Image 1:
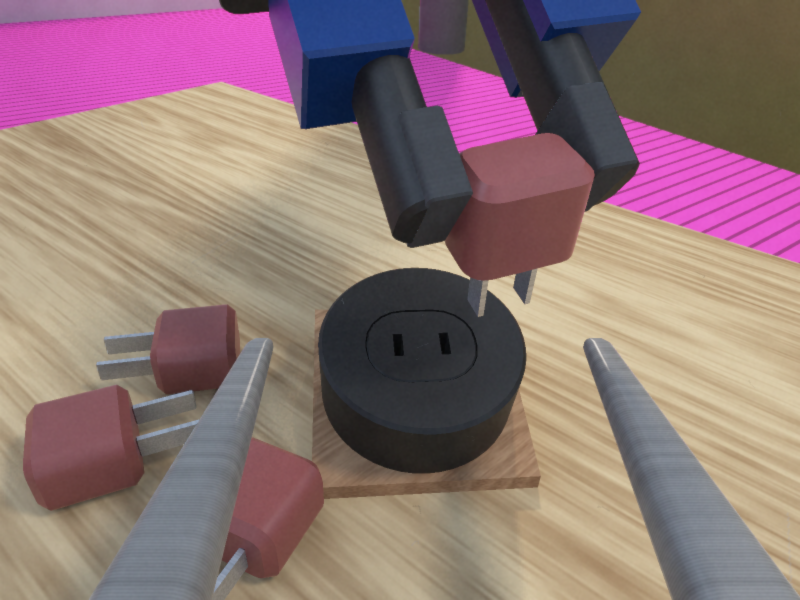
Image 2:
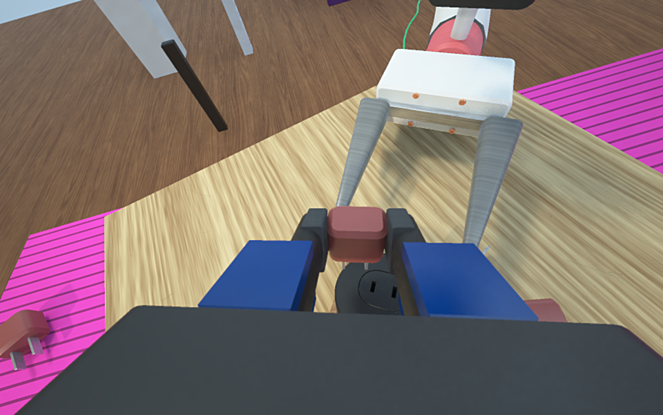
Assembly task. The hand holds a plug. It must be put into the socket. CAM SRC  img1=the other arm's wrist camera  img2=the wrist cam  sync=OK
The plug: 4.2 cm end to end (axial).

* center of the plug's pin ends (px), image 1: [498, 302]
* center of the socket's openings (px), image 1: [421, 344]
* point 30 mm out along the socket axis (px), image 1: [432, 265]
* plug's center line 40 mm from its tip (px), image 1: [521, 165]
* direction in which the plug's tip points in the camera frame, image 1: [0.00, 0.69, 0.72]
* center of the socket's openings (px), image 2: [383, 289]
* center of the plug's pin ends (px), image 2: [354, 264]
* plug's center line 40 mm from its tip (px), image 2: [357, 220]
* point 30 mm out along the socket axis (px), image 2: [387, 261]
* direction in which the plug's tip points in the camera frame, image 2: [0.04, 0.66, 0.75]
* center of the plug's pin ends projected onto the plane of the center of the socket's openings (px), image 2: [355, 280]
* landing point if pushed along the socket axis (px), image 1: [486, 345]
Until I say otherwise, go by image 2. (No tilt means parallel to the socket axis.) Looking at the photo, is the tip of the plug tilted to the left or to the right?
To the left.
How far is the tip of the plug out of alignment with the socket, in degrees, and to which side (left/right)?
3 degrees, left
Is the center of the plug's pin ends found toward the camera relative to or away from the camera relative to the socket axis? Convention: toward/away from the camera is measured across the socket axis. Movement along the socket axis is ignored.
away
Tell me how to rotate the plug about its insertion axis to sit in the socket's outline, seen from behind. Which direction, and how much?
Clockwise, 15 degrees
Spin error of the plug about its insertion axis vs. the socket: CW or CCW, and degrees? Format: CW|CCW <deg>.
CCW 15
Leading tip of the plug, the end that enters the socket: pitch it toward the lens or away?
Toward the lens
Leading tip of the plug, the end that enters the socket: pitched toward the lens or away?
Away
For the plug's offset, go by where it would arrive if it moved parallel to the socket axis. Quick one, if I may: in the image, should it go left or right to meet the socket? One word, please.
right
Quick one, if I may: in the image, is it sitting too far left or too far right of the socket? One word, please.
left
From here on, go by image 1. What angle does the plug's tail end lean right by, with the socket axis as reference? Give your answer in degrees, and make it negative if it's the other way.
-4
